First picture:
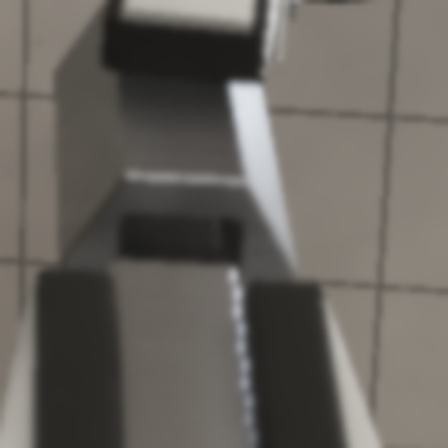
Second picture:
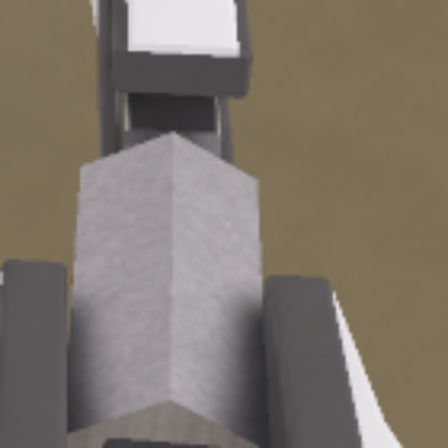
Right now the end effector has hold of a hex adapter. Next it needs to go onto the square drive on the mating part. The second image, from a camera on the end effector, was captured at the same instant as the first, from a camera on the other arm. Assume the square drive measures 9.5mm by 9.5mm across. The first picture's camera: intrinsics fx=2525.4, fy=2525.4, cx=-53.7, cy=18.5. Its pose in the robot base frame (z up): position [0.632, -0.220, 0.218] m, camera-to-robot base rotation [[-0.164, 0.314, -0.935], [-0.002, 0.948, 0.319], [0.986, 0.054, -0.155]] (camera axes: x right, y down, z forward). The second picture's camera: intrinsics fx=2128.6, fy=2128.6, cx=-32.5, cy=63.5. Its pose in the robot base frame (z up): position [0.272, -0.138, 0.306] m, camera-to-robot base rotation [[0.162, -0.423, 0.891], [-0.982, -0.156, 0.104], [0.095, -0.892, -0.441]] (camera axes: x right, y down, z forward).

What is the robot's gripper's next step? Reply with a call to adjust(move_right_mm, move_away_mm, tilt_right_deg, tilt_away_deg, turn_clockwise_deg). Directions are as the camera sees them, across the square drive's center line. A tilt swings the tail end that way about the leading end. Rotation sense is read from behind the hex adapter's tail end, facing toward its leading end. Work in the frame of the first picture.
adjust(-1.0, -1.0, 1, -2, 0)
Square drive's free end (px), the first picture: (169, 316)
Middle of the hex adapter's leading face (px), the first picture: (178, 270)
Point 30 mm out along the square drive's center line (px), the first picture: (156, 128)
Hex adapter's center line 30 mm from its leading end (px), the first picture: (159, 105)
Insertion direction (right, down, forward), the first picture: [-0.04, 0.44, -0.90]
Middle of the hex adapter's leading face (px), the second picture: (164, 211)
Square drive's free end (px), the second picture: (169, 170)
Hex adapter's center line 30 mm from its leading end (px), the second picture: (161, 431)
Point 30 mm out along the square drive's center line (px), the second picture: (181, 374)
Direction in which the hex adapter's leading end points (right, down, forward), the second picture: [0.08, -0.55, 0.83]
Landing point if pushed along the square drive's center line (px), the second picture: (161, 161)
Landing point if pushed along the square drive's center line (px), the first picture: (182, 326)
